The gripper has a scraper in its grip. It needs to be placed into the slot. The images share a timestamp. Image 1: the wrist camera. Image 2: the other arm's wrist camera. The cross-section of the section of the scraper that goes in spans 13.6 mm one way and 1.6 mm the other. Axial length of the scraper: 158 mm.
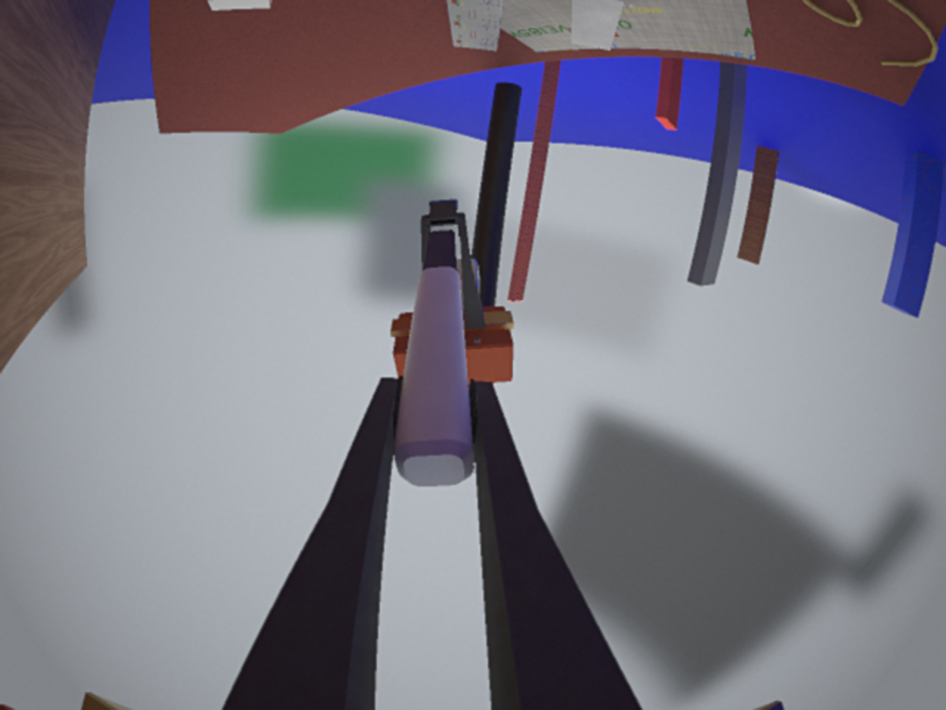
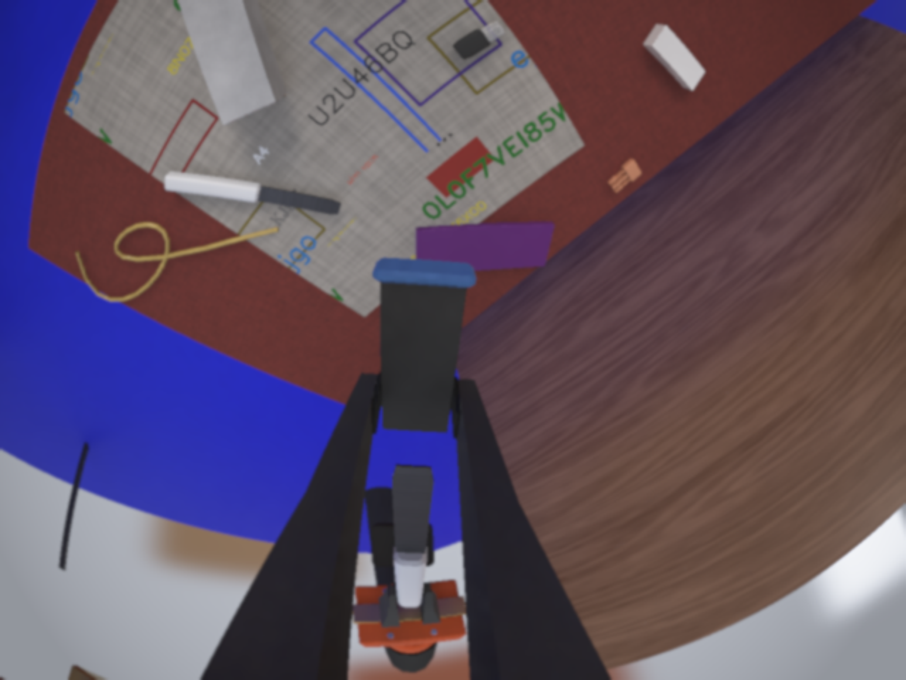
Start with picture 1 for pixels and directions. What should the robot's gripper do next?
It's lined up and straight, so push it straight in.

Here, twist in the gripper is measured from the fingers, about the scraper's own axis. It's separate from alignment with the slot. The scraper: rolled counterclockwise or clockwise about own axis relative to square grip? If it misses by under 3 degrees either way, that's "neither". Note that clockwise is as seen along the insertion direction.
Counterclockwise
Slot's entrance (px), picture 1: (442, 221)
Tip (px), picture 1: (442, 230)
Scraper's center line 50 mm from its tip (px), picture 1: (440, 263)
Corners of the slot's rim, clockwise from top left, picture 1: (430, 220), (455, 218), (455, 223), (430, 224)
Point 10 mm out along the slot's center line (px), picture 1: (442, 226)
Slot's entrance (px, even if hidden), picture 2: (415, 424)
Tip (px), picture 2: (413, 466)
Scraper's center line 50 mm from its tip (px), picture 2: (411, 533)
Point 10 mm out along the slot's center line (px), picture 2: (414, 447)
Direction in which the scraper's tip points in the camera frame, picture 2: [0.10, -0.82, -0.56]
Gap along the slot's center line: 1.91 cm
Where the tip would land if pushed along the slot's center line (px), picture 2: (415, 425)
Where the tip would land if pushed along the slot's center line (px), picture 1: (442, 221)
